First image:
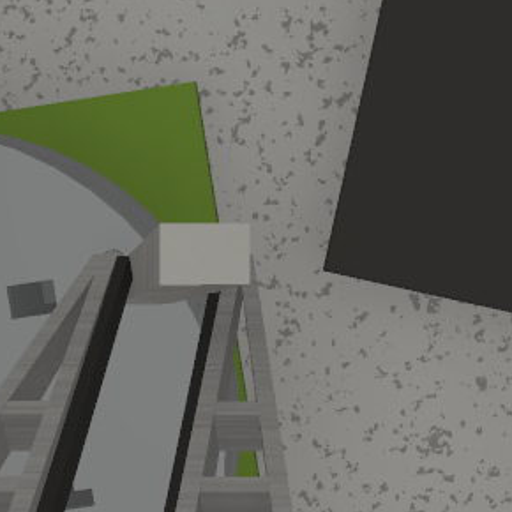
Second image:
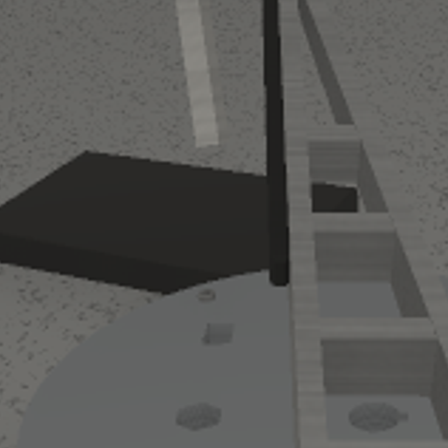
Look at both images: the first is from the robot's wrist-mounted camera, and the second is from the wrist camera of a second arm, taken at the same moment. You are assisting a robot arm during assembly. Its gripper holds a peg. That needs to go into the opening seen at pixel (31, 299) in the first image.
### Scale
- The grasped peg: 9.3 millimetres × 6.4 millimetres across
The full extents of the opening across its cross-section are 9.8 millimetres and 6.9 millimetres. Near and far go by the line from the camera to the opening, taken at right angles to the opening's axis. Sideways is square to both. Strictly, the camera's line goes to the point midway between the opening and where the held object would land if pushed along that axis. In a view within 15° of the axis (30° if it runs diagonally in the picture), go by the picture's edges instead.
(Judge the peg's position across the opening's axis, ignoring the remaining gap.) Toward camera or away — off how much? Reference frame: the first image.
31 mm toward the camera.

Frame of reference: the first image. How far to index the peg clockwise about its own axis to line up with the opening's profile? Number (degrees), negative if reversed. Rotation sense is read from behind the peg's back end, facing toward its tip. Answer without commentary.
-9

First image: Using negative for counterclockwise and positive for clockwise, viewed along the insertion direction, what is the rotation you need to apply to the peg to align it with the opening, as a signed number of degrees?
-9°

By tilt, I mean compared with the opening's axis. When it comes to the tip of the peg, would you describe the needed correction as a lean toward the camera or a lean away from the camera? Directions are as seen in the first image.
Toward

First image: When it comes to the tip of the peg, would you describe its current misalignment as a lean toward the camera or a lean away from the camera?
Away

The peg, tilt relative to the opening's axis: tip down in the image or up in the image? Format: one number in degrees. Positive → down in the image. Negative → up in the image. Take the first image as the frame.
+1

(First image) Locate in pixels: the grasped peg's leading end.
(142, 285)

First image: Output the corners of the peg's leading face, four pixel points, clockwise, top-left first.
(115, 267), (169, 267), (169, 303), (115, 304)

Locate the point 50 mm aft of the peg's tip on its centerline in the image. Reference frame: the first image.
(172, 270)

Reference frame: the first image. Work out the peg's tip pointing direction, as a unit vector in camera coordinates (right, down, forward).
[-0.28, 0.12, 0.95]

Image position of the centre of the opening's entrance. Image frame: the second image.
(218, 333)

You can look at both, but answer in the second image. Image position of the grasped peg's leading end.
(213, 143)

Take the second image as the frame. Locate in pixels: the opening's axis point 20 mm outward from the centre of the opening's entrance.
(212, 257)

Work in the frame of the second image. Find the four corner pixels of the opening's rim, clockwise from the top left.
(207, 323), (234, 323), (230, 343), (202, 343)

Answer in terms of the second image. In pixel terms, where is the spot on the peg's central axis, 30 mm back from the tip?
(197, 31)

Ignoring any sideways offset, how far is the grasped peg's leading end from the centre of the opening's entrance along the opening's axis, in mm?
37 mm

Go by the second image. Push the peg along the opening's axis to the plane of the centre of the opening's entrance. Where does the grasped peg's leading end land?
(223, 272)

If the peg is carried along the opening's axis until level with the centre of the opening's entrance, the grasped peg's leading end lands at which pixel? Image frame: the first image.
(181, 263)

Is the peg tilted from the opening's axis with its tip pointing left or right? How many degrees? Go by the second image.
Right, 4°

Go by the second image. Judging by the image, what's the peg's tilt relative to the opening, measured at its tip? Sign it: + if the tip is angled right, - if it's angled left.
4°

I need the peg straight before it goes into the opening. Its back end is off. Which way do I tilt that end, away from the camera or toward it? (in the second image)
Toward the camera.

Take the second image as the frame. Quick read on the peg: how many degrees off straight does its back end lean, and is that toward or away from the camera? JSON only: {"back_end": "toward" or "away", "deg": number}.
{"back_end": "away", "deg": 19}
